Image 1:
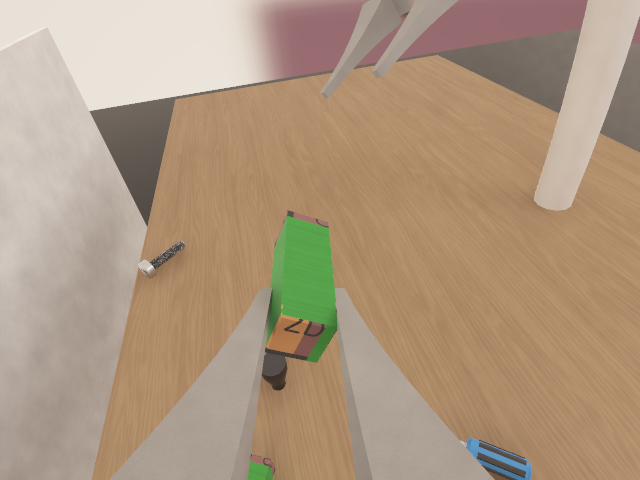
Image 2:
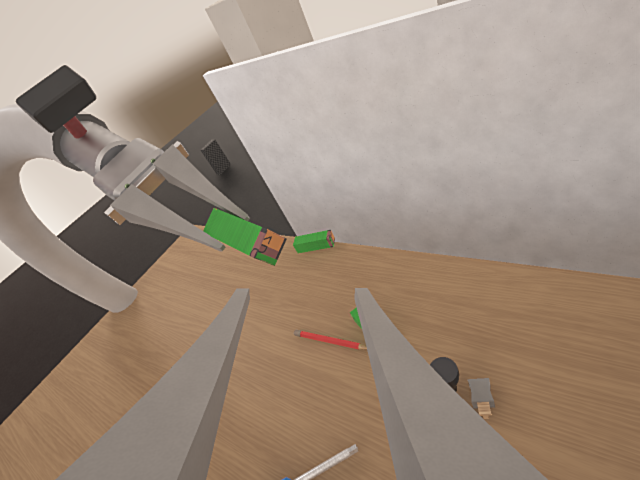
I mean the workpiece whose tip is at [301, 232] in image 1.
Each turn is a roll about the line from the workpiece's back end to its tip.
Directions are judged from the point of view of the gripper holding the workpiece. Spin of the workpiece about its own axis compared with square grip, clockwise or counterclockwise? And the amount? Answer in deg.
clockwise, 19 degrees
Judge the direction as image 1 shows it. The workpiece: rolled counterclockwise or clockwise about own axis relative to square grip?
clockwise
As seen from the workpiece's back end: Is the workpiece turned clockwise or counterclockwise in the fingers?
clockwise
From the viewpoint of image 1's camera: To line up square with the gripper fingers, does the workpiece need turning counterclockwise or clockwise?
counterclockwise
